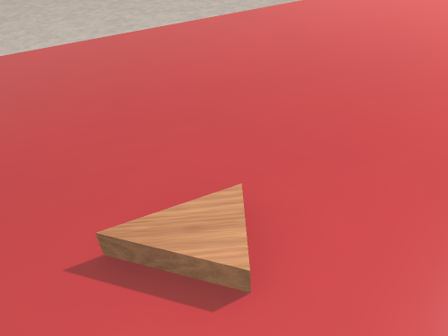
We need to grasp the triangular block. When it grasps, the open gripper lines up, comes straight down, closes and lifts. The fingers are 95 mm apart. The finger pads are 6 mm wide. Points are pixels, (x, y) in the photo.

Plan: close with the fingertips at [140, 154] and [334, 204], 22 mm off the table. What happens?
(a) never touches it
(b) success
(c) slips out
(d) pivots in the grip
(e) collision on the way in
a
